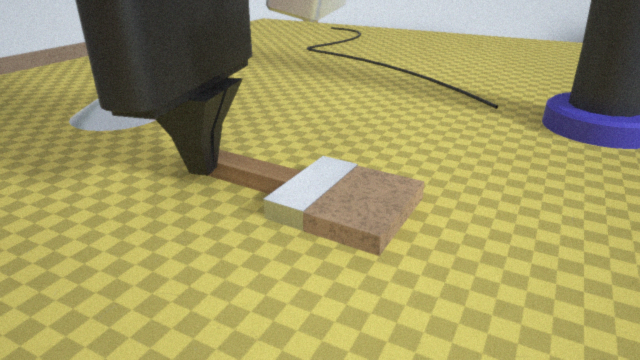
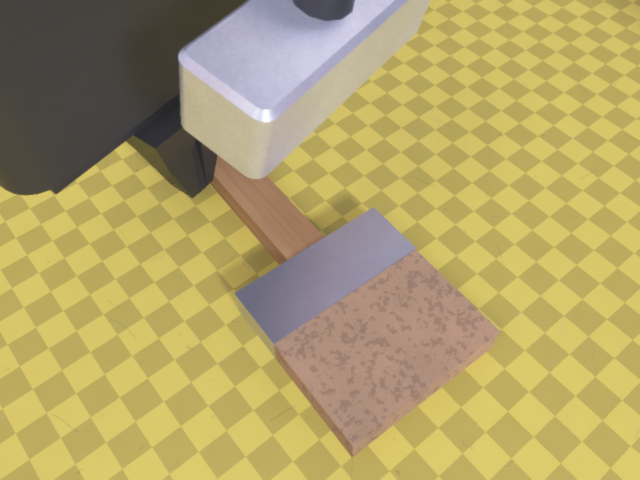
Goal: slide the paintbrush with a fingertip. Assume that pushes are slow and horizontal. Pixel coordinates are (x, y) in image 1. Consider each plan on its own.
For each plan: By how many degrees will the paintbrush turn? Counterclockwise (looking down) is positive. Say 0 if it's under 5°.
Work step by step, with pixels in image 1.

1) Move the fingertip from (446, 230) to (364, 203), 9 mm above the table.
Center of mass: (311, 189)
The line of the push goes through the center of mass.
That leaves almost no lever to turn it.
Answer: 0

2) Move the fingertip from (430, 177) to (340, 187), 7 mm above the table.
Center of mass: (311, 189)
Looking along the push, its line passes 2 mm left of the center of mass.
The fingertip meets that side 47° from head-on, so it slides along it, and the force ends up left of the center of mass.
That turns it clockwise.
Answer: -14

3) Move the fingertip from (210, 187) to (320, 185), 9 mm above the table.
Center of mass: (311, 189)
The line of the push goes through the center of mass.
That leaves almost no lever to turn it.
Answer: 0

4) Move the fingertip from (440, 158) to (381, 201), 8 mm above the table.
Center of mass: (311, 189)
Looking along the push, its line passes 43 mm left of the center of mass.
Pushing on the left turns it clockwise.
Answer: -20

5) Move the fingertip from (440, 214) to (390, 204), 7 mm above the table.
Center of mass: (311, 189)
Looking along the push, its line passes 1 mm left of the center of mass.
That leaves almost no lever to turn it.
Answer: 0
